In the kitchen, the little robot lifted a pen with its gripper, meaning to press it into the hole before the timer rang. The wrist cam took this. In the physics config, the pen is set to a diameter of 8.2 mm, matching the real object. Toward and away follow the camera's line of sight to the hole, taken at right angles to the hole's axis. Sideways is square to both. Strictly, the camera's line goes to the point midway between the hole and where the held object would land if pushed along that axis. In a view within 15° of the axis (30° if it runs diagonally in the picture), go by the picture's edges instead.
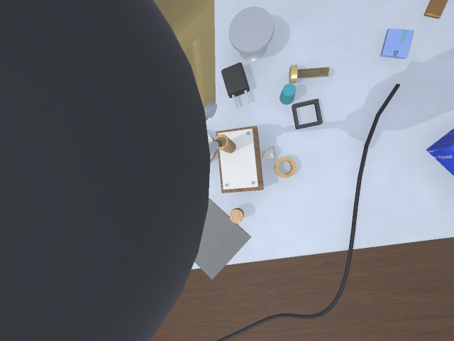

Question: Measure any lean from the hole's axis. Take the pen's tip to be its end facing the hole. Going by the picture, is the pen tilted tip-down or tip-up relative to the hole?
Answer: tip-up

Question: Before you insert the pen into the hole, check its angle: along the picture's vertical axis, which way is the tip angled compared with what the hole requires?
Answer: Up

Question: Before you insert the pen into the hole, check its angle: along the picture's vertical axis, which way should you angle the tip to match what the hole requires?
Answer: Down

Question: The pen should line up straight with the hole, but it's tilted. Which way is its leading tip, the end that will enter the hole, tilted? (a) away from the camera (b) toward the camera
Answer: a

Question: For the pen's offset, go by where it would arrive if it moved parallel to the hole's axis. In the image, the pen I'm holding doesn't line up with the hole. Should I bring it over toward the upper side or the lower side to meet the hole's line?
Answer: upper

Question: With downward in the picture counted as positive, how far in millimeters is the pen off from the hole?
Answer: +5 mm
